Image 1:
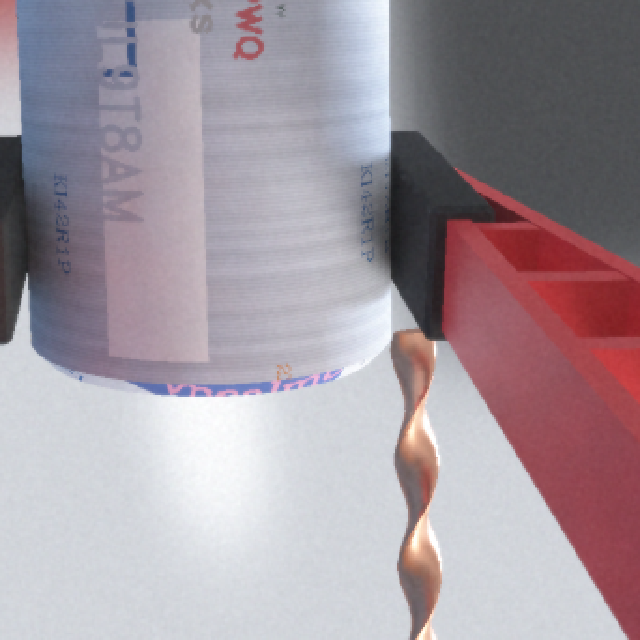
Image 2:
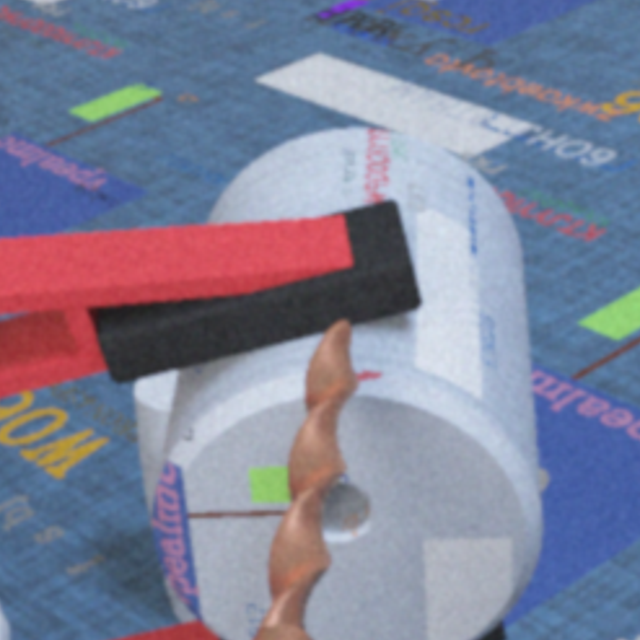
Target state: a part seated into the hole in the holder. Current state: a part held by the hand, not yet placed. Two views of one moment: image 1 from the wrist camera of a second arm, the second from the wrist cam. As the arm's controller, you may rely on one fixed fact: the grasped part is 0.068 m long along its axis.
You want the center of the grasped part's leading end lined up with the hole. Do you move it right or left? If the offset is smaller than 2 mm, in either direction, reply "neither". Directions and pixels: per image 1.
left
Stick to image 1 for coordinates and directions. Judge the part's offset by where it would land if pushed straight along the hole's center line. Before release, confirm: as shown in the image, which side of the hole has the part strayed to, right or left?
Right
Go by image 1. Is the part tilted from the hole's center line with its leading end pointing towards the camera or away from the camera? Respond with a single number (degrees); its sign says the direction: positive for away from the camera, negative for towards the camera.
3
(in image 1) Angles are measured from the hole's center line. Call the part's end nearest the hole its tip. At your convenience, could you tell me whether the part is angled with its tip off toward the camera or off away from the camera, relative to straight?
Away
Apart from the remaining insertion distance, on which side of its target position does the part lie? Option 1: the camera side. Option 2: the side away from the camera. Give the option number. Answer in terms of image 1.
2
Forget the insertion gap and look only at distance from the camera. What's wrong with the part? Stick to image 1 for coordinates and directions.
Too far from the camera.
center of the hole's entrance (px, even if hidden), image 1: (245, 346)
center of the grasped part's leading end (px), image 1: (412, 331)
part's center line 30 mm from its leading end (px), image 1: (420, 619)
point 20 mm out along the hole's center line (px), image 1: (249, 540)
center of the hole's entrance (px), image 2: (337, 511)
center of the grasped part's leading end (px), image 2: (339, 342)
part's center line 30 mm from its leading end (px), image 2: (297, 573)
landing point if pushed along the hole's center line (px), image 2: (339, 340)
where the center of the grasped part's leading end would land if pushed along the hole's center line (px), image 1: (412, 329)
